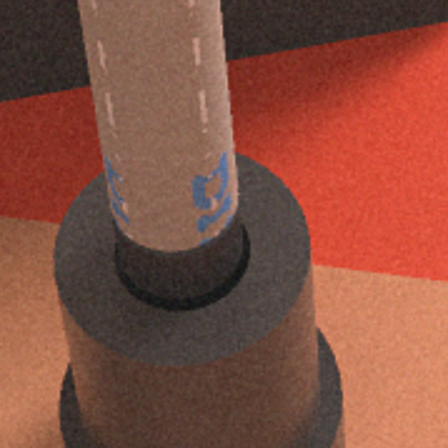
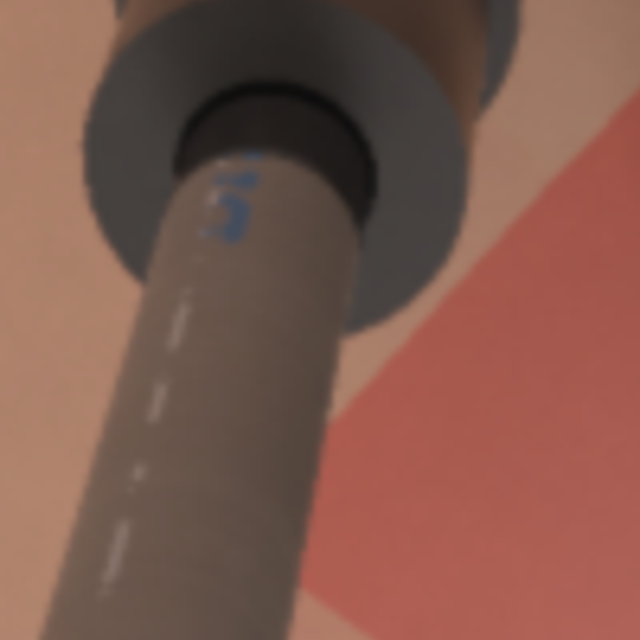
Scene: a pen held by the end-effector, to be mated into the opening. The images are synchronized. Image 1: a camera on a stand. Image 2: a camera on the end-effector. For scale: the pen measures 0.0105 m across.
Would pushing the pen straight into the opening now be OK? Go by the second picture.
Yes. It's lined up and straight, so guide it straight in.
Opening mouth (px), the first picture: (182, 252)
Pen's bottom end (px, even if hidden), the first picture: (181, 250)
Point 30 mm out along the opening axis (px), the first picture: (156, 46)
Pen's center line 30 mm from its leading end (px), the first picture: (154, 44)
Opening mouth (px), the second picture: (275, 175)
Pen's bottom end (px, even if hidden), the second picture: (277, 175)
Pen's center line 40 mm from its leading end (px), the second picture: (185, 559)
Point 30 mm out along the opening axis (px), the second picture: (211, 447)
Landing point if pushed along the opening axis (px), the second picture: (277, 174)
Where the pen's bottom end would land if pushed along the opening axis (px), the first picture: (181, 251)
